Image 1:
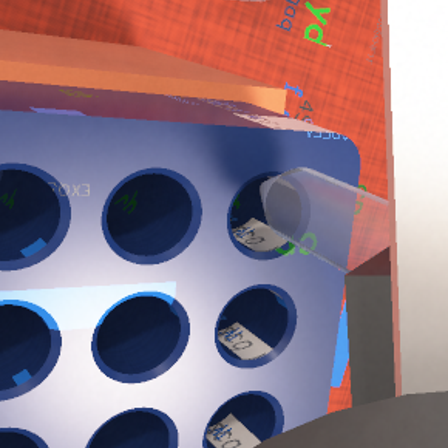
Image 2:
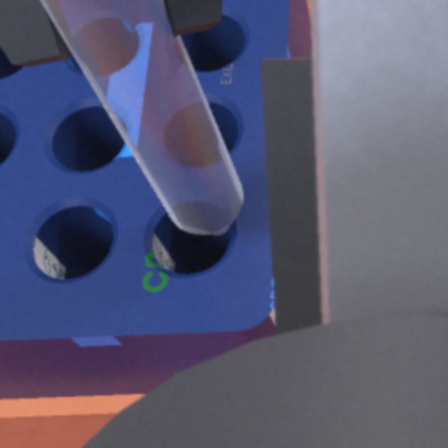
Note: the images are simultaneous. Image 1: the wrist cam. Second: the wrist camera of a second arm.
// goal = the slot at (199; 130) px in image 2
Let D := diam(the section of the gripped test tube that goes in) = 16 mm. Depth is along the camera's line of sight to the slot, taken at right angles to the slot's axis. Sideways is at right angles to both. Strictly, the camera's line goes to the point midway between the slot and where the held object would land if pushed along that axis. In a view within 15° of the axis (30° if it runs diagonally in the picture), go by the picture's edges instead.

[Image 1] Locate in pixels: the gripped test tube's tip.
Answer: [267, 188]

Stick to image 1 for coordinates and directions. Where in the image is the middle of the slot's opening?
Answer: [153, 216]

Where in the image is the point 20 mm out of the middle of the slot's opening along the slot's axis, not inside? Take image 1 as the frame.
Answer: [192, 242]

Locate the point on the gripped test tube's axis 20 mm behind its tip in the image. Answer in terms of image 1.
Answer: [312, 210]

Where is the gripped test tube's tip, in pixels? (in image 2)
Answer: [219, 226]

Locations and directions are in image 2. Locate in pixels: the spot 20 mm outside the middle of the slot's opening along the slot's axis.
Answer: [179, 85]

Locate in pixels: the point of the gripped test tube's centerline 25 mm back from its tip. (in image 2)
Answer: [193, 176]

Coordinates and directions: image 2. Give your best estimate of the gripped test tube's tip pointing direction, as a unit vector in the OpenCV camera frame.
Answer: [0.02, 0.49, 0.87]

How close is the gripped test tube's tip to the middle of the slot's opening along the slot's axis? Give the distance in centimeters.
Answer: 0.02 cm

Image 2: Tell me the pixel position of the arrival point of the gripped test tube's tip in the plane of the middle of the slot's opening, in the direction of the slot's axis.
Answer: [219, 227]

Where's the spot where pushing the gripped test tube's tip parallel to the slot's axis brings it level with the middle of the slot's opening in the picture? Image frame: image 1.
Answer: [267, 188]

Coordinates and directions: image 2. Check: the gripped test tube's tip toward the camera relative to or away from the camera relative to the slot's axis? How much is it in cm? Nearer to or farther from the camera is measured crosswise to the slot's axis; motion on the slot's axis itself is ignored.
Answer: 2.54 cm toward

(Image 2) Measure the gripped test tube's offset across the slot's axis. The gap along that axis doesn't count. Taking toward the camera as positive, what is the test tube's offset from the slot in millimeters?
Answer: 25.4 mm

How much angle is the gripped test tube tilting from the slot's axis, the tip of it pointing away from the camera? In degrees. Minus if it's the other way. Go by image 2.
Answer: 0

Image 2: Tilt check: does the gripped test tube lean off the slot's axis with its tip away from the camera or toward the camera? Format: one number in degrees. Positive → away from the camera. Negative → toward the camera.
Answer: 0
